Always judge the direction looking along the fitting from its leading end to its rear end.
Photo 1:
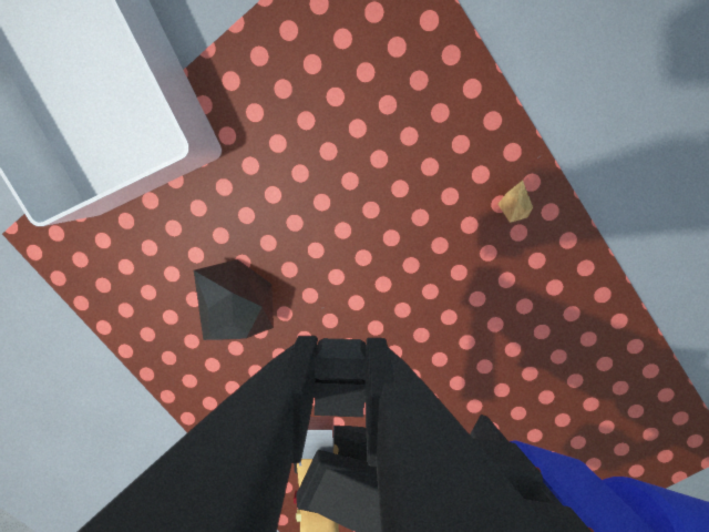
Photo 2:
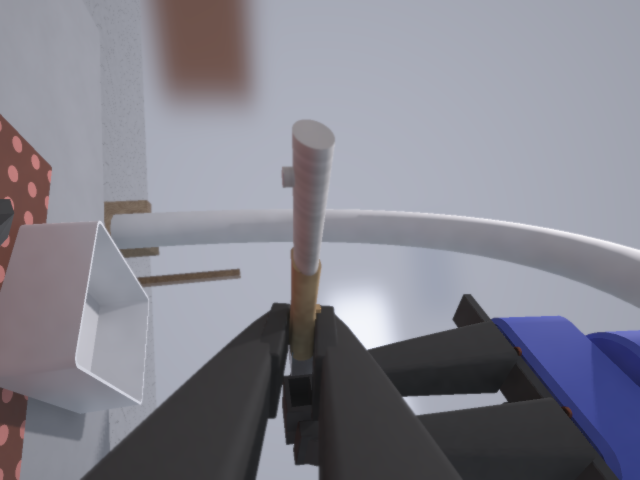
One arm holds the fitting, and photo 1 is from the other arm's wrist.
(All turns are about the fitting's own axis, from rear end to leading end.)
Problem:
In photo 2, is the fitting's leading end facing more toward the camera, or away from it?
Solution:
away
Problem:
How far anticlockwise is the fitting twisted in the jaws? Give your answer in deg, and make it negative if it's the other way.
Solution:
-11
